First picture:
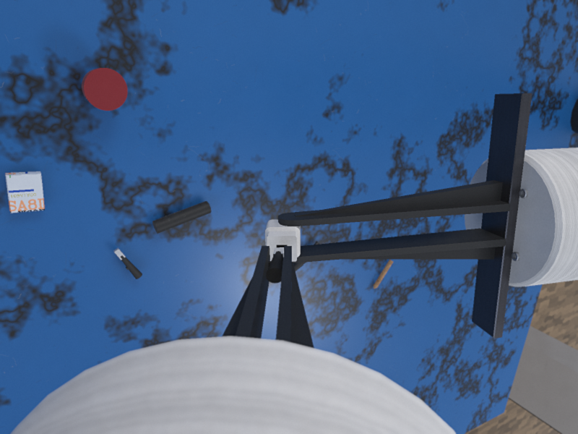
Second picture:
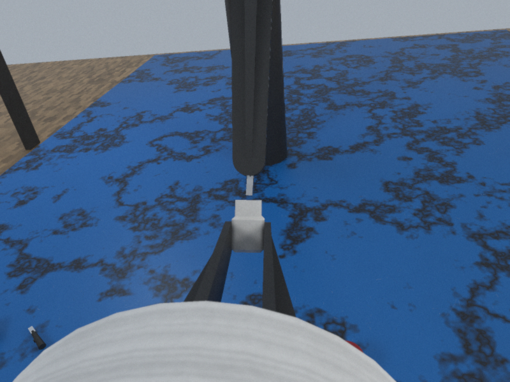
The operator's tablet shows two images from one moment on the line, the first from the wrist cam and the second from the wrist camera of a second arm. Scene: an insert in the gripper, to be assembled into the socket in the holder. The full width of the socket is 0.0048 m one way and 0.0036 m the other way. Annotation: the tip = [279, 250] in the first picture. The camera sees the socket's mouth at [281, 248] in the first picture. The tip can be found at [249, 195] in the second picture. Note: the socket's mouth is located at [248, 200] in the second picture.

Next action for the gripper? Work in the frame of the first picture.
Swing the insert's tail end 3° away from the camera, pivoting on its tip. Move the insert 1.0 mm right. Then guide it straight in.
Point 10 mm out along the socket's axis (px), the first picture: [280, 256]
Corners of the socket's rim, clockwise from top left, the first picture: [276, 245], [287, 245], [287, 252], [276, 252]
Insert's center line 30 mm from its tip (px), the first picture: [275, 273]
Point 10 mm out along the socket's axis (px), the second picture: [249, 179]
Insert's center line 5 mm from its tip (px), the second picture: [249, 184]
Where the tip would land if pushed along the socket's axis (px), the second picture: [249, 200]
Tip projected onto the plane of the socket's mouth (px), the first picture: [279, 248]
